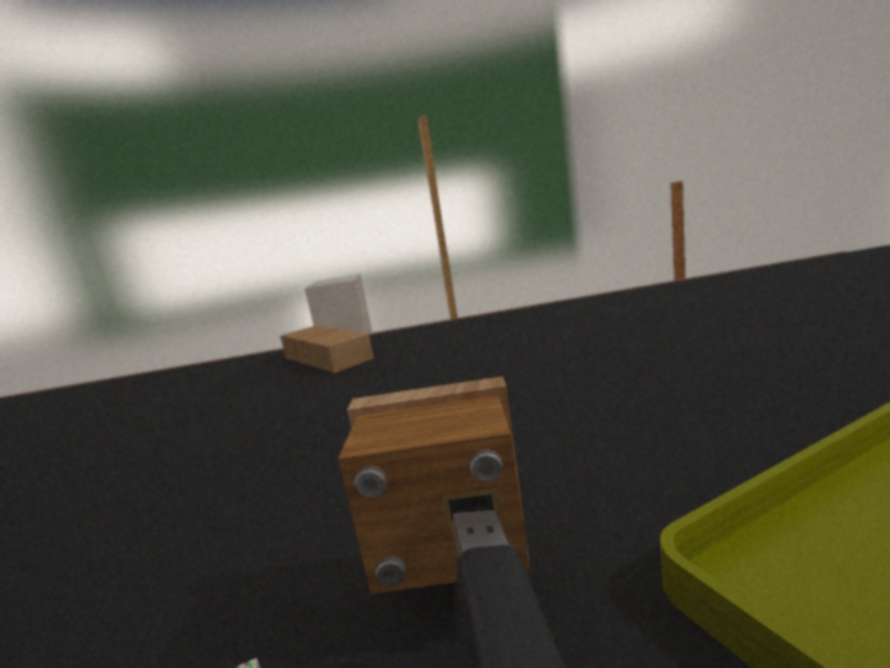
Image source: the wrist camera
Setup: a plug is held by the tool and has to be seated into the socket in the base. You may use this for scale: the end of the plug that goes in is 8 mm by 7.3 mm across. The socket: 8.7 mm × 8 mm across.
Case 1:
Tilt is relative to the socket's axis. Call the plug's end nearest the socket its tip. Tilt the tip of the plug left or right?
Right
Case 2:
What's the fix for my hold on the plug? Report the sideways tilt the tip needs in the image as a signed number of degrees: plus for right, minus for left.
7°
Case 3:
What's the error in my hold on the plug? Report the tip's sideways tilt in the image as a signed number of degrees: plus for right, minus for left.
-7°
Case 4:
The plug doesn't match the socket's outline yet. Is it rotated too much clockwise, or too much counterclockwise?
It's rotated too much clockwise.
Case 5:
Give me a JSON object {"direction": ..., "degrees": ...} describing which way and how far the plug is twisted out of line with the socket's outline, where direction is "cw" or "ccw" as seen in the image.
{"direction": "cw", "degrees": 9}
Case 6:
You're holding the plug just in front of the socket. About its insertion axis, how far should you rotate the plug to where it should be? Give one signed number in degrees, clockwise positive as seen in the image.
-9°
